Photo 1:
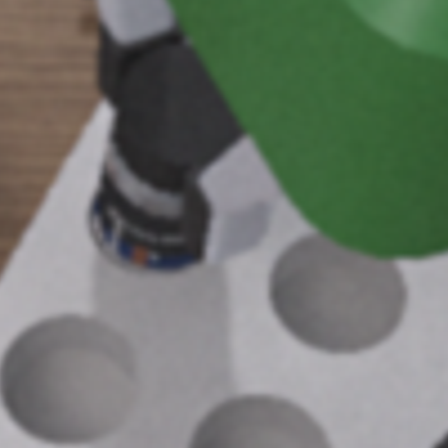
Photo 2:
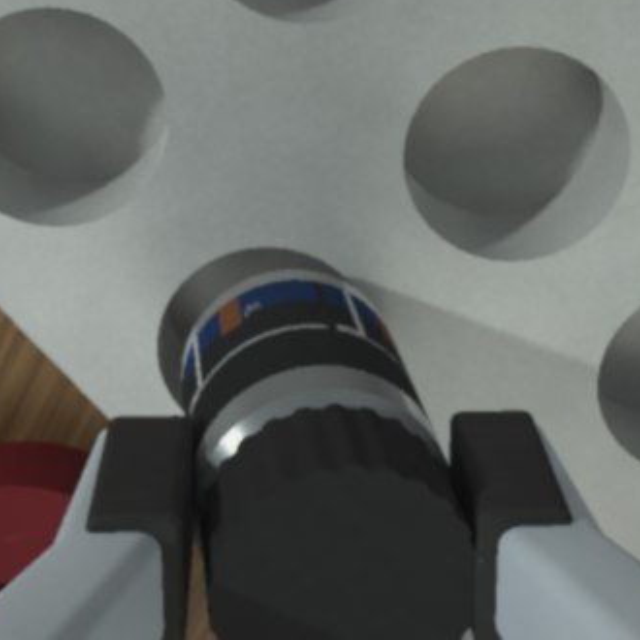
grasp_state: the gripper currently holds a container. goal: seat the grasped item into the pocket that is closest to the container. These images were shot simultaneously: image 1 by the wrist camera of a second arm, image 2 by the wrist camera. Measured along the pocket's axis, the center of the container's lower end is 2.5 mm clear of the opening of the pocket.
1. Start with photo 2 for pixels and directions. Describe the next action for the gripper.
Tilt the container's tail end 5° left and 3° farther from the camera, pivoting on its leading end. Move the container 3 mm left and 1 mm closer to the camera. Then guide it straight in.

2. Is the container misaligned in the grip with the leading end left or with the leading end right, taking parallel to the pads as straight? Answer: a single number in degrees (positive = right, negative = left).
-5
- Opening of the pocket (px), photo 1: (155, 216)
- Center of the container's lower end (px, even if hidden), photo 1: (157, 221)
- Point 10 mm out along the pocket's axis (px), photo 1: (157, 191)
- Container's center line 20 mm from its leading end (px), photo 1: (170, 176)
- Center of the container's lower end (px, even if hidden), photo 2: (287, 363)
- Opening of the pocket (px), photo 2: (266, 348)
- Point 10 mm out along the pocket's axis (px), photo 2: (266, 387)
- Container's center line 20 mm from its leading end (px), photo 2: (306, 440)
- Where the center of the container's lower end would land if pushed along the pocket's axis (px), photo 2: (286, 354)
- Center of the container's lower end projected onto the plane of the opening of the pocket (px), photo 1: (157, 227)

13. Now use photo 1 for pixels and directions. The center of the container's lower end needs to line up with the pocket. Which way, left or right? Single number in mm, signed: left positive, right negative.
1

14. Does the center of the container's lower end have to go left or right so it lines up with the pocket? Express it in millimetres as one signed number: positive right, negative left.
-1
